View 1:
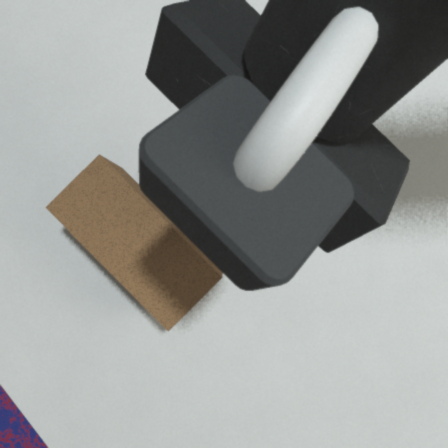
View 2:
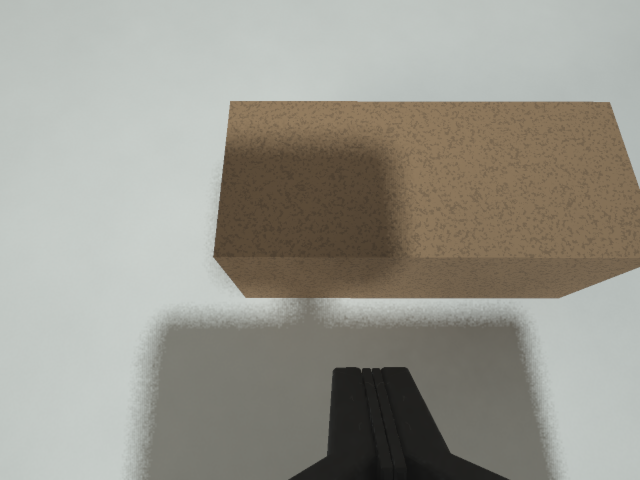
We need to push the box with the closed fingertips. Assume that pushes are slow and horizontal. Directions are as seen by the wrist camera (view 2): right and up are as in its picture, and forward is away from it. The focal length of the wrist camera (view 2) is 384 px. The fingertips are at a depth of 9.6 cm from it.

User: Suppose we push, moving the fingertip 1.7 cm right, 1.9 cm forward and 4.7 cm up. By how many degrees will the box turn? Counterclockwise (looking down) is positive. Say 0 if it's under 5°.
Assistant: 0

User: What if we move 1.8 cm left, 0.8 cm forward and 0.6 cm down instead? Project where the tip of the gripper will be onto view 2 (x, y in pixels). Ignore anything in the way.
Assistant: [298, 406]
